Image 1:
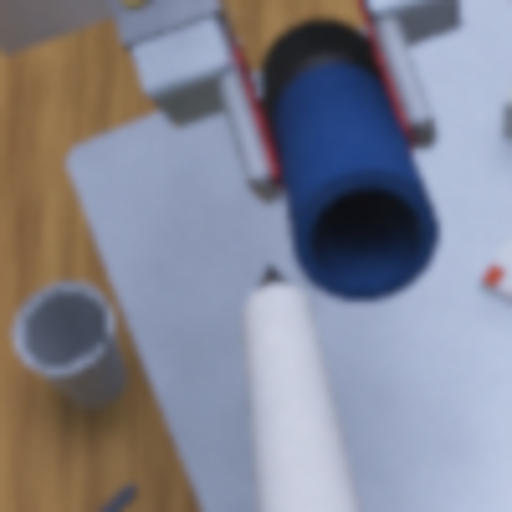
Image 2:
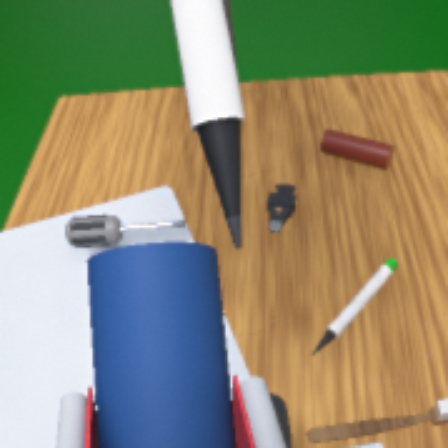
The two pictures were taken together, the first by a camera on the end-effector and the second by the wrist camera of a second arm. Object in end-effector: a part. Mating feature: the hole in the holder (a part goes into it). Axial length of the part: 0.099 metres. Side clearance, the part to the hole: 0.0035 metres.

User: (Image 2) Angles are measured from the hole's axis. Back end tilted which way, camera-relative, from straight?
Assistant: Toward the camera.
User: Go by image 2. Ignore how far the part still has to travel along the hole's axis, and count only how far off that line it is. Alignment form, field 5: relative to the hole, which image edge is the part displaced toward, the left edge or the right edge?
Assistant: Right edge
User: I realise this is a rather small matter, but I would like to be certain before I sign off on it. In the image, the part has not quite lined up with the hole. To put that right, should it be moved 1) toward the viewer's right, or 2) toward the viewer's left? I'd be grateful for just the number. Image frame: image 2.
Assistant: 2
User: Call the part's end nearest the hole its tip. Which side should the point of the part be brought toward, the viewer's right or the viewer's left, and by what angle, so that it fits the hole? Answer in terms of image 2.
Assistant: The viewer's left, 2°
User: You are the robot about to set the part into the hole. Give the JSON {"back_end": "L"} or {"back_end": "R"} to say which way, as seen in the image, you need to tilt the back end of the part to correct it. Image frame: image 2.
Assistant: {"back_end": "R"}
